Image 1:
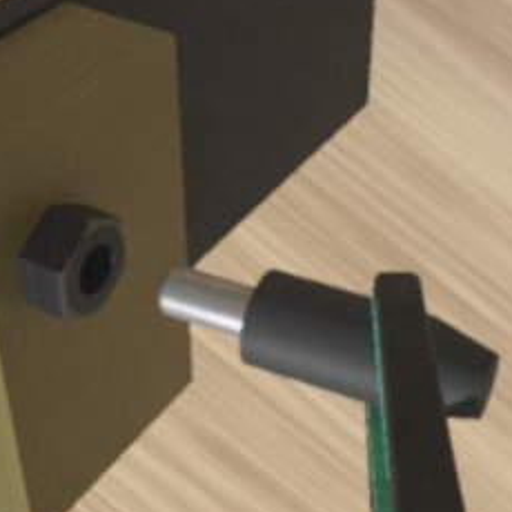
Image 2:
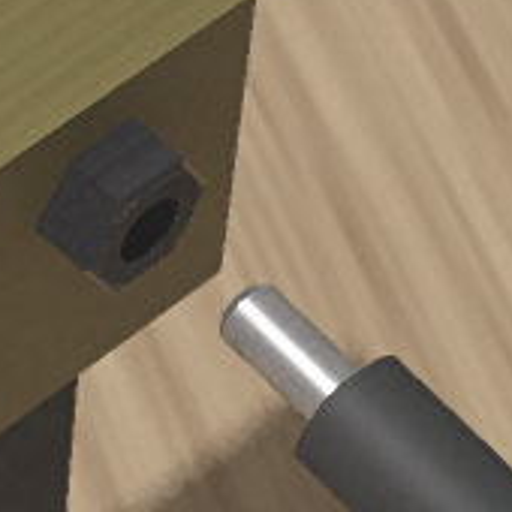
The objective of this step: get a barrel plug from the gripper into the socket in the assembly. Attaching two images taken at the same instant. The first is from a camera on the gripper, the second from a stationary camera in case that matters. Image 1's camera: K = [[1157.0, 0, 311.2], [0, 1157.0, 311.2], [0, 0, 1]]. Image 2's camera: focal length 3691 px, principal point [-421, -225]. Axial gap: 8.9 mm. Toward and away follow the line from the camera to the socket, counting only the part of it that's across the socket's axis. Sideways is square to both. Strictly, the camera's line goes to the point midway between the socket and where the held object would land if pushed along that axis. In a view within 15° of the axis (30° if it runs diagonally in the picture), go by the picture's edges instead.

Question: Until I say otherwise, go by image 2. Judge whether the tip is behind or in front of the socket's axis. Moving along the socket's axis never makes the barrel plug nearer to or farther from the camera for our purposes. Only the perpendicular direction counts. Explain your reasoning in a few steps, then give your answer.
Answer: Image 2: tip at [239, 303], socket at [149, 229]
Image 1: tip at [166, 287], socket at [95, 269]
Let g be the gap along the axis, d the offset away from image 2's camera, and s the offset downward in image 2
s ≈ -0.2 mm
In image 2 it looks 8.5 mm out along the axis: 0.91 g + 0.4 d = 8.5
In image 1 it looks -1.1 mm across the axis (down is positive): -0.97 d + 0.23 s = -1.1
Solving: g = 8.9 mm, d = 1.1 mm
Answer: behind
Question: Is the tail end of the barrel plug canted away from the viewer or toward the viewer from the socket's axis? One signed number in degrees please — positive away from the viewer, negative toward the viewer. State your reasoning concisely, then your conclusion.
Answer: Tip at [239, 303]
20 mm back along its center line: [436, 495]
If it were straight, that would be at [441, 477]
The difference has a component of 8.5 px away from the viewer
At about 4.57 px/mm, that's 8.5 / 4.57 = 1.9 mm
Its tail end leans asin(1.9 / 20) = 5° that way, so its tip points toward the viewer
Answer: +5
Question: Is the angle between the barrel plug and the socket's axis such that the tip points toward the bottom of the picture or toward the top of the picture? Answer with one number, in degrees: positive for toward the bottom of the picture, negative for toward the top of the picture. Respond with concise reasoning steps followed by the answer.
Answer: Tip at [239, 303]
20 mm back along its center line: [436, 495]
If it were straight, that would be at [441, 477]
The difference has a component of 16.8 px toward the bottom of the picture
At about 14.0 px/mm, that's 16.8 / 14.0 = 1.2 mm
Its tail end leans asin(1.2 / 20) = 3° that way, so its tip points toward the top of the picture
Answer: -3
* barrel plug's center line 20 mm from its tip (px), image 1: [341, 341]
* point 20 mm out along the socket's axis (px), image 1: [252, 333]
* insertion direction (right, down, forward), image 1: [-0.87, -0.34, 0.36]
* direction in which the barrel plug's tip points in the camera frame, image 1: [-0.92, -0.28, 0.28]
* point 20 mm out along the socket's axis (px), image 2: [344, 397]
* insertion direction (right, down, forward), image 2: [-0.62, -0.54, 0.57]
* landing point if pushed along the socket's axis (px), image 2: [155, 231]
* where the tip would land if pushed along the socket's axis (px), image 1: [99, 260]
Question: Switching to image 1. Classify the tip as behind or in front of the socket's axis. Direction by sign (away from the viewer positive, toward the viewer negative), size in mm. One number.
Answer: 0.0
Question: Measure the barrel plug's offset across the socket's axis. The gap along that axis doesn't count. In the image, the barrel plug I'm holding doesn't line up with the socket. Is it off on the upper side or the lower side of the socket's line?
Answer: upper
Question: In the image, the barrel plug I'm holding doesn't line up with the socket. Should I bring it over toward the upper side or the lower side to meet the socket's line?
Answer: lower
